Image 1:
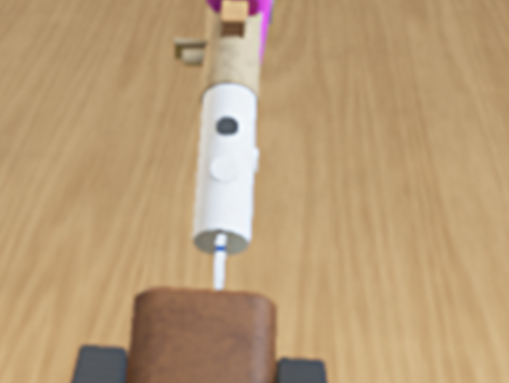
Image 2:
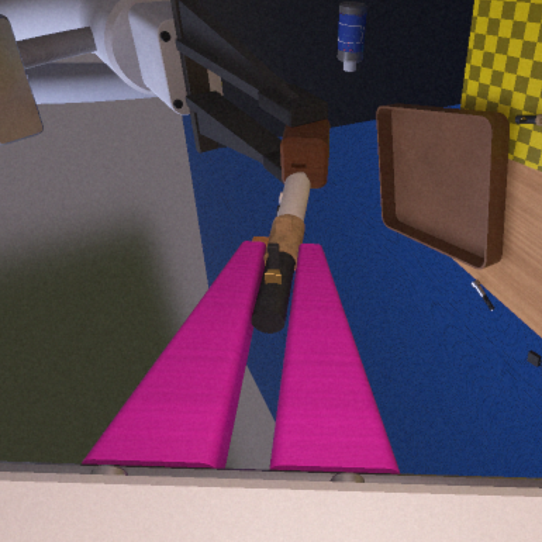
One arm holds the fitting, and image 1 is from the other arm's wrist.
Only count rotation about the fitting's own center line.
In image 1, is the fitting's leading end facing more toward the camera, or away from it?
Toward

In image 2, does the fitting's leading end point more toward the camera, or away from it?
Away
